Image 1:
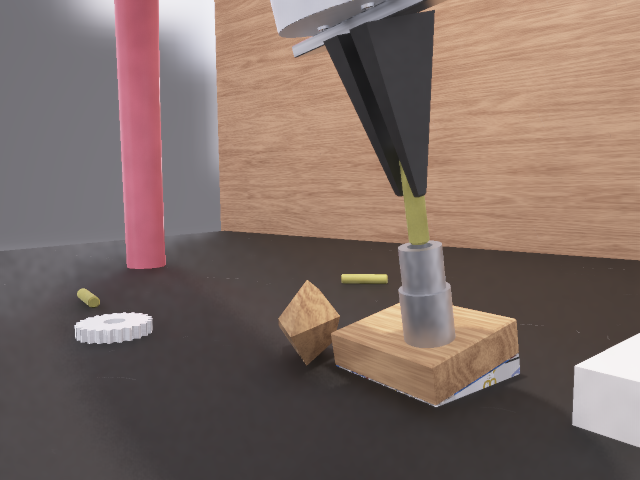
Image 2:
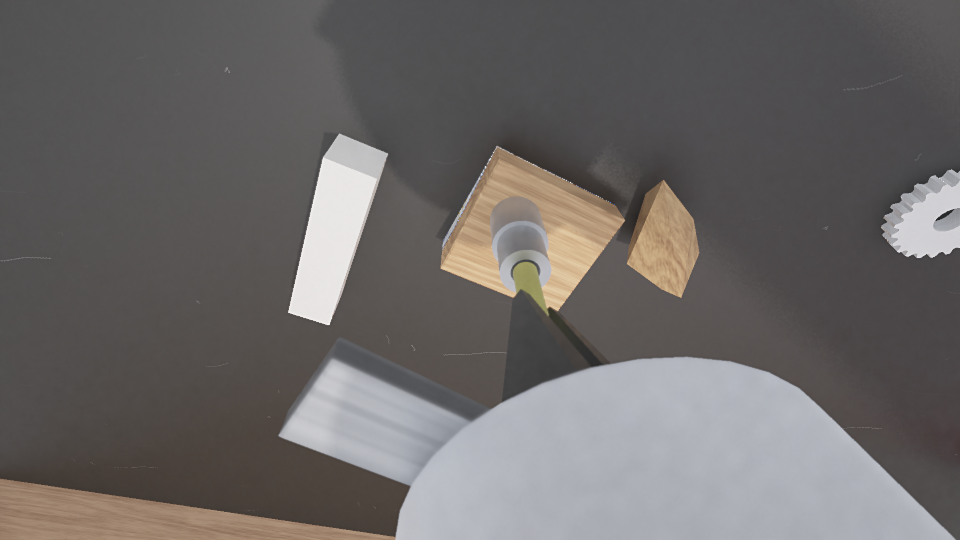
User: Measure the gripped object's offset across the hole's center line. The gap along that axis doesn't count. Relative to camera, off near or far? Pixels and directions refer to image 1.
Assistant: Near
